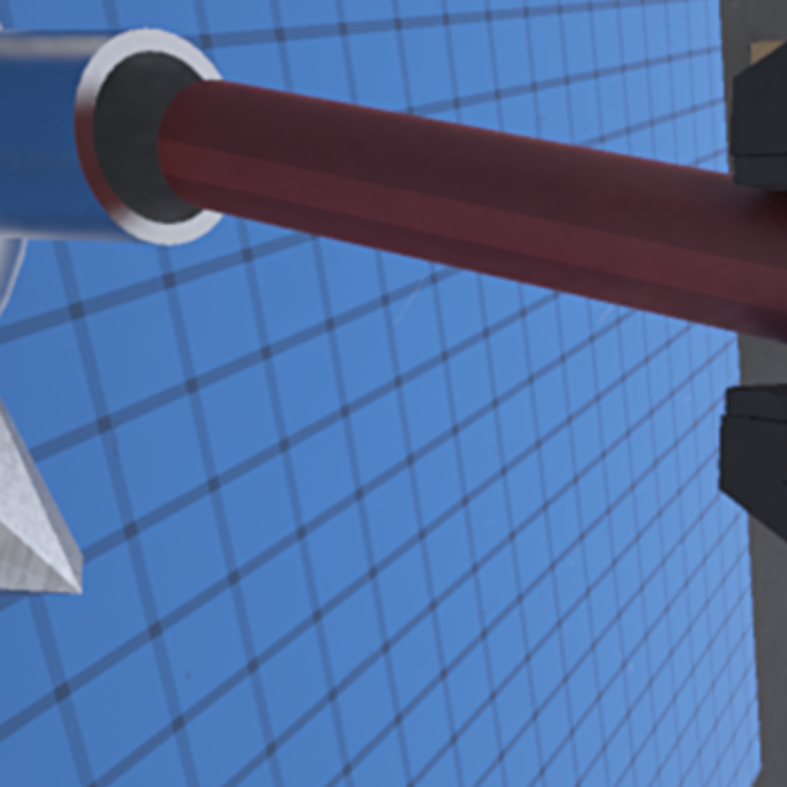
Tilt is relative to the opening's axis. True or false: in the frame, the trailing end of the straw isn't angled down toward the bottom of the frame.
False

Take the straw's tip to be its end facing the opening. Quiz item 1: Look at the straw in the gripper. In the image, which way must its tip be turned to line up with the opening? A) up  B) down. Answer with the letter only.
B

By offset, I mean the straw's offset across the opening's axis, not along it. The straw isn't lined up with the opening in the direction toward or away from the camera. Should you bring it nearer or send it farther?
Nearer

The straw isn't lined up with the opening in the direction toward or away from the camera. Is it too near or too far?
Too far

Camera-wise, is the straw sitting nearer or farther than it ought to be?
farther

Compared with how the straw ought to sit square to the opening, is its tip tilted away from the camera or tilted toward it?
Away from the camera
